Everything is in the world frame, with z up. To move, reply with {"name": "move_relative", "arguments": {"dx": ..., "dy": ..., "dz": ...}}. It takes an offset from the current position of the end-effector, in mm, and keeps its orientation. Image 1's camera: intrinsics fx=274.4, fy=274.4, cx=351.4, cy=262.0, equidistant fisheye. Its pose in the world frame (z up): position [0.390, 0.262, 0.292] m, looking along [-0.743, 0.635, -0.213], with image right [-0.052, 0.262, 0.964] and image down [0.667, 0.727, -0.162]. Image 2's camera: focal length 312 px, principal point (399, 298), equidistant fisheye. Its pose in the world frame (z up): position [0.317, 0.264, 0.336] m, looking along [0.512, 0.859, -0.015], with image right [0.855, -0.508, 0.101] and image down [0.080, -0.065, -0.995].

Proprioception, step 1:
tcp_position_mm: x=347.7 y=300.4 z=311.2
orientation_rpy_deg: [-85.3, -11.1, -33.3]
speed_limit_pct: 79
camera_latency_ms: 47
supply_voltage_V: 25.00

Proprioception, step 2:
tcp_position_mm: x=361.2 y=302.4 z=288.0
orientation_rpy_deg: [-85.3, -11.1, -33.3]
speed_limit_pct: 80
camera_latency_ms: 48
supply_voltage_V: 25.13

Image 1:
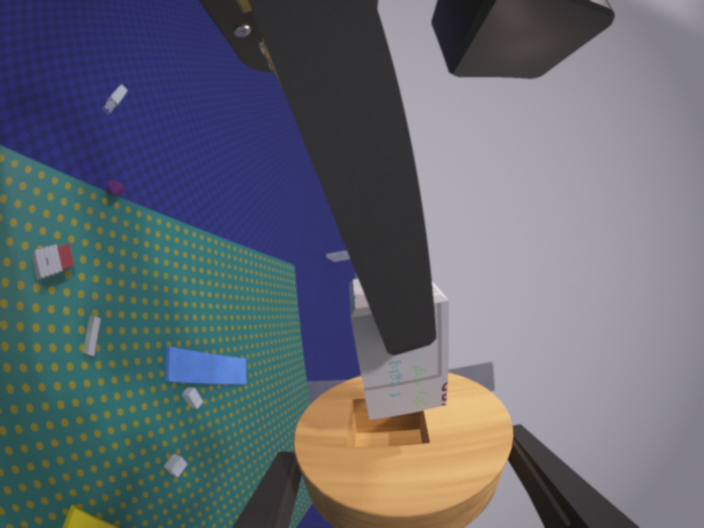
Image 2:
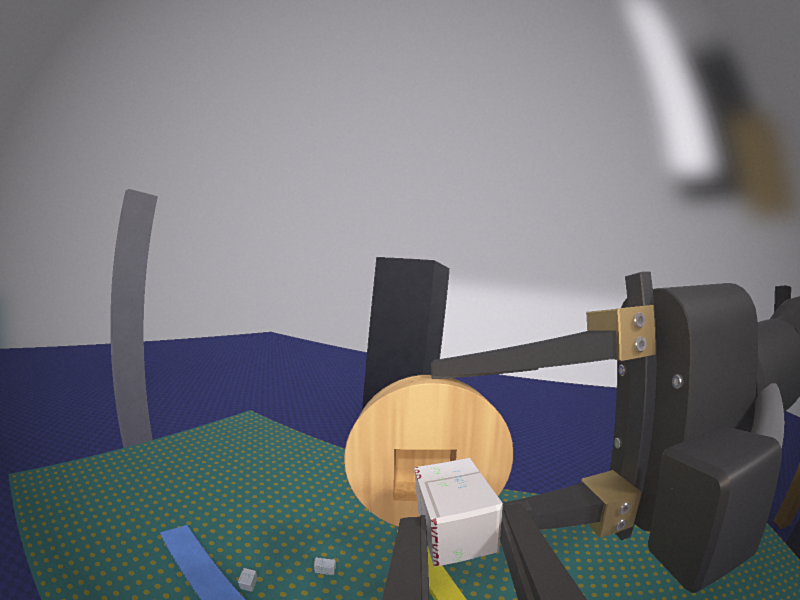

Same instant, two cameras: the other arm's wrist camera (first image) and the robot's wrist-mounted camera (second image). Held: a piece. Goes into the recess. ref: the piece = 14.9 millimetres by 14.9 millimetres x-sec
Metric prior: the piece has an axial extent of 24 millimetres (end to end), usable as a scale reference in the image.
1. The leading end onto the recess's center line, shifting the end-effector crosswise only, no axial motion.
{"name": "move_relative", "arguments": {"dx": -3.6, "dy": 1.9, "dz": -4.1}}
